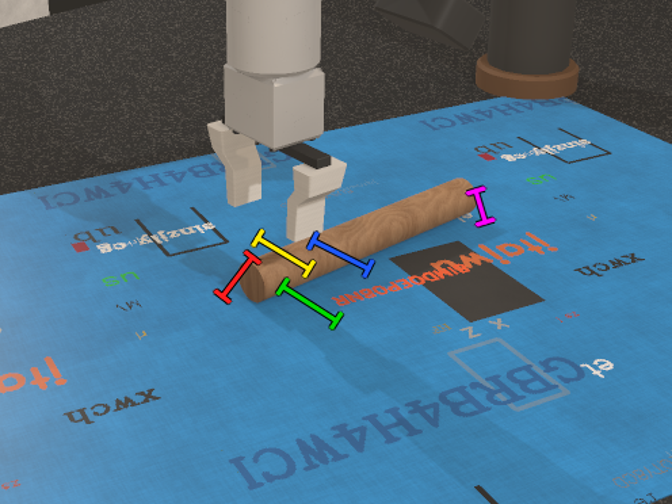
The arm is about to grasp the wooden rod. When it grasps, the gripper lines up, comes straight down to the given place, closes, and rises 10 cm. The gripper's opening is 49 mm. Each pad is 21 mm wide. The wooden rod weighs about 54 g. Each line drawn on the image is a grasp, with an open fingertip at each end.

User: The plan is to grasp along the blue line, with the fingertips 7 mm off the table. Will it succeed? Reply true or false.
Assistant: true
